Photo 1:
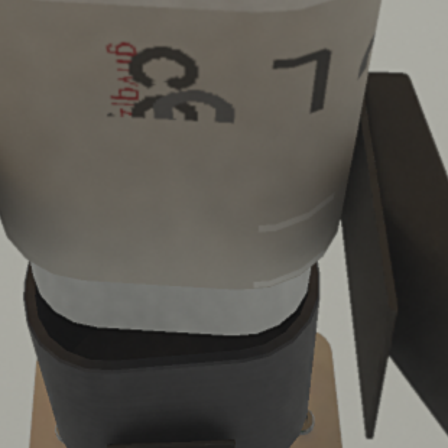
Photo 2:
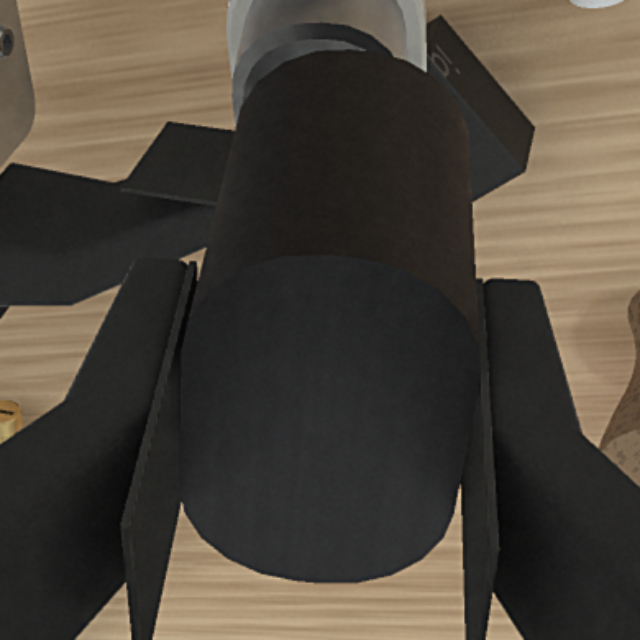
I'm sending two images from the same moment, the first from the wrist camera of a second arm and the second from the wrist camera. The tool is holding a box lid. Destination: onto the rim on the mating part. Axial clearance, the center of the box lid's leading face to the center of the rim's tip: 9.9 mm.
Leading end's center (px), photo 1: (172, 278)
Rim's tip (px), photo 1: (172, 256)
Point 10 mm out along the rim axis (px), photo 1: (173, 298)
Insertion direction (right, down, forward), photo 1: [0.02, -0.65, -0.76]
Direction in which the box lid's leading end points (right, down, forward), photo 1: [-0.02, -0.67, -0.75]
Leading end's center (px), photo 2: (345, 207)
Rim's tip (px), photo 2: (323, 152)
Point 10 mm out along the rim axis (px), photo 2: (318, 205)
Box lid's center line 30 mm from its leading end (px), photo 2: (326, 405)
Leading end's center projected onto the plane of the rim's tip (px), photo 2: (348, 154)
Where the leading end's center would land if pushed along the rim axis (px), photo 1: (170, 235)
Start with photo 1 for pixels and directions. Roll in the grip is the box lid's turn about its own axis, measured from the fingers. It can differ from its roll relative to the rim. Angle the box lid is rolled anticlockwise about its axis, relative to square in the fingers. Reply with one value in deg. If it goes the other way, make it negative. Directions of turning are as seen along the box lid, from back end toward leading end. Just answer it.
-3.1
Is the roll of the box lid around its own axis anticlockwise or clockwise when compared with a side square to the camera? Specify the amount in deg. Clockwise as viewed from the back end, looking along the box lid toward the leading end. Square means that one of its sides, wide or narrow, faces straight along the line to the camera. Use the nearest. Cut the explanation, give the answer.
Anticlockwise, 1.0°
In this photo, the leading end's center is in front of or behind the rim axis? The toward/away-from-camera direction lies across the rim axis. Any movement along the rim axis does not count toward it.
Behind
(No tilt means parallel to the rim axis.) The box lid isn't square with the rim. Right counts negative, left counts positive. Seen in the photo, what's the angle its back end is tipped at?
-1.8°
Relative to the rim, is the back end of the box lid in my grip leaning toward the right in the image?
Yes
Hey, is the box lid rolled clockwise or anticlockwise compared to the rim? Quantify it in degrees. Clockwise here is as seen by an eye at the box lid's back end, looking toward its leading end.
Clockwise, 8.2°
